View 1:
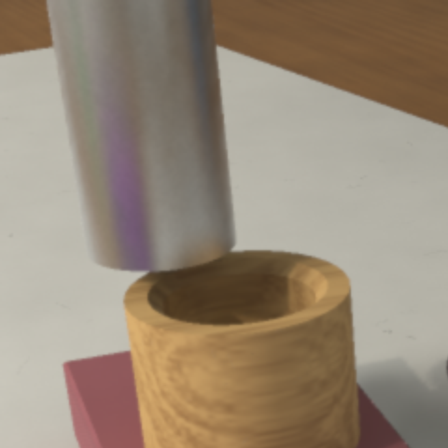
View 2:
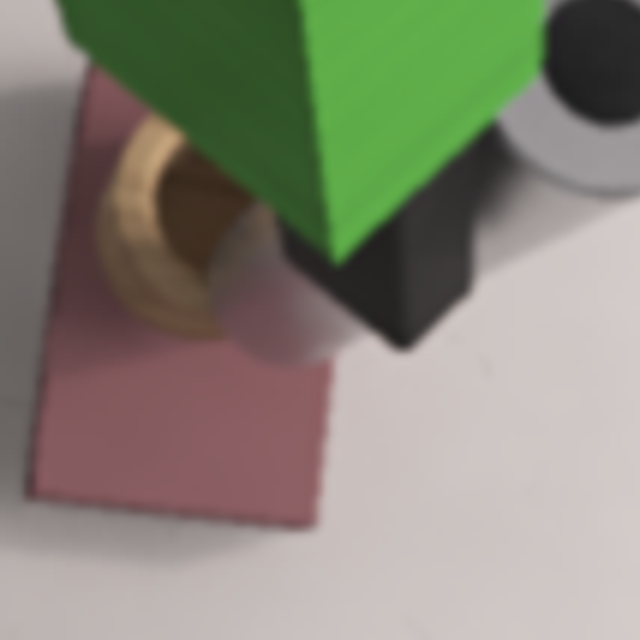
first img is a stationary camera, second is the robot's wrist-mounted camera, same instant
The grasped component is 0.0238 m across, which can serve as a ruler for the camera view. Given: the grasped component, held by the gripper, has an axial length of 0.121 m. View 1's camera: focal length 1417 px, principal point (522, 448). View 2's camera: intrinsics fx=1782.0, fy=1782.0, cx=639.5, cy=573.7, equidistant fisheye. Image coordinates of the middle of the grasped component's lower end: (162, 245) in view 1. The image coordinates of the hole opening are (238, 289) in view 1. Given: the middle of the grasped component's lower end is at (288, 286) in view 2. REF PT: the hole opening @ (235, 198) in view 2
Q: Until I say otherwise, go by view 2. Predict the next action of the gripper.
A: Shift the grasped component 7 mm to the left and 14 mm toward the top of the picture. Then guide it straight in.
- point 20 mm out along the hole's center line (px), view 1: (225, 166)
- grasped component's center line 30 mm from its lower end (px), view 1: (137, 57)
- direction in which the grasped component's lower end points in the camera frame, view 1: [0.00, 0.88, 0.47]
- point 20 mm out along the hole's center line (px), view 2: (263, 167)
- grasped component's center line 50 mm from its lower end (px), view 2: (378, 219)
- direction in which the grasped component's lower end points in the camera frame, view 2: [-0.40, 0.00, 0.92]
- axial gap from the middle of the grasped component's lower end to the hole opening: 4 mm
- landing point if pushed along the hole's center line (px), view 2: (282, 291)
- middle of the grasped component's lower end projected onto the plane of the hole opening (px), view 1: (165, 271)
